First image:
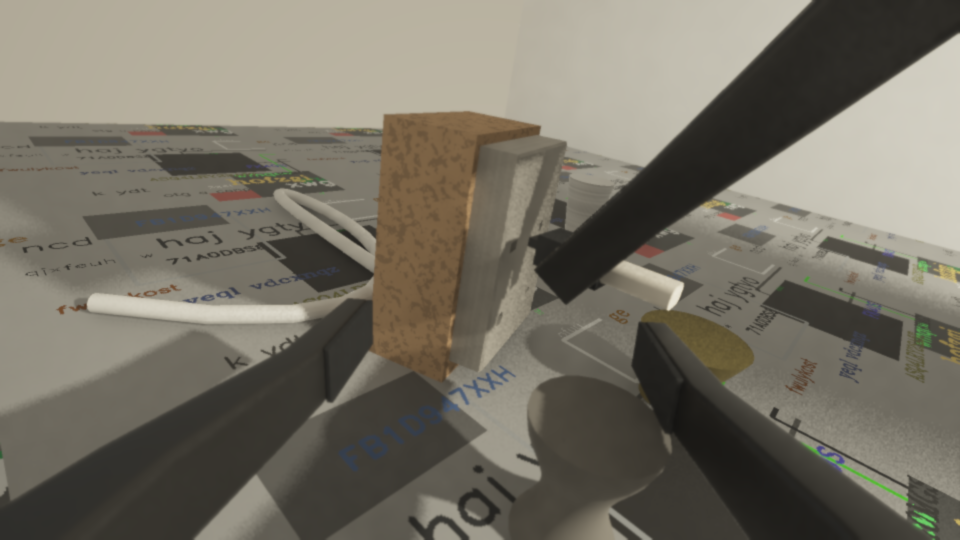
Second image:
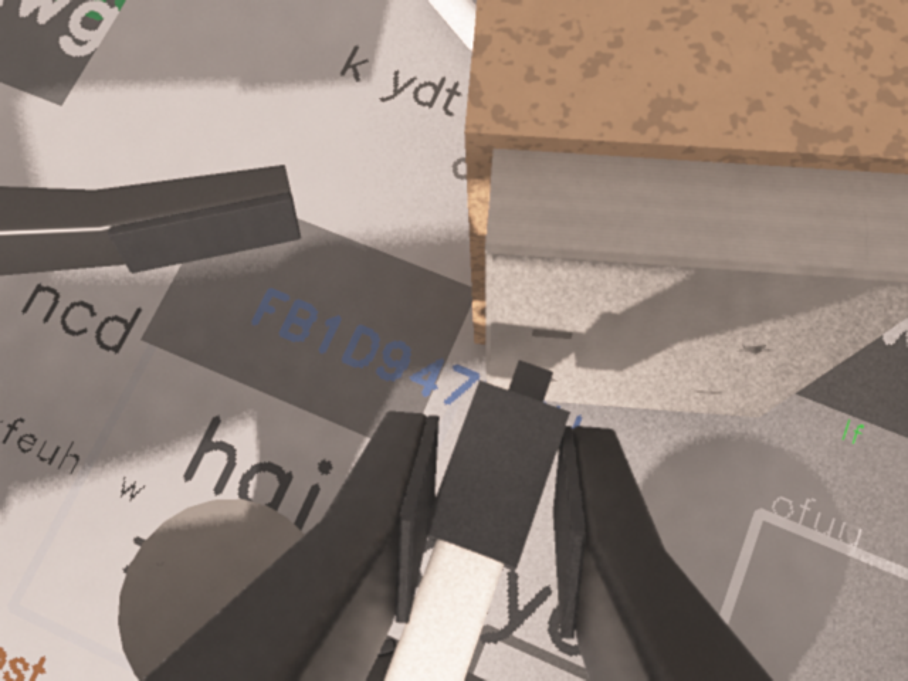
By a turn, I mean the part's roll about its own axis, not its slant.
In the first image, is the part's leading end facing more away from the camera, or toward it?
away
